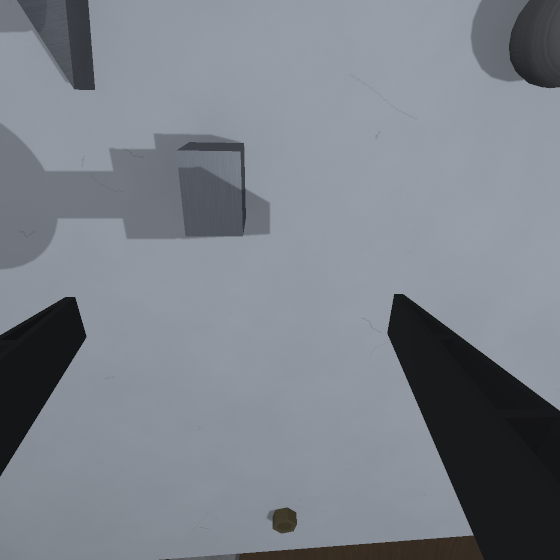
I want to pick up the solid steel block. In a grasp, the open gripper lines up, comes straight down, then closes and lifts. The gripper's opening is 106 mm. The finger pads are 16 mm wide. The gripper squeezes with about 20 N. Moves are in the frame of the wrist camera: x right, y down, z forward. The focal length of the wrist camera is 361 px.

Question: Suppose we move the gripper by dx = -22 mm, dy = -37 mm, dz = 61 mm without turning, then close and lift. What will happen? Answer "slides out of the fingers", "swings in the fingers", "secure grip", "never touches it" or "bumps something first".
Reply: secure grip

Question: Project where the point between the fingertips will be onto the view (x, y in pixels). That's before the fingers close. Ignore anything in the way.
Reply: (208, 232)
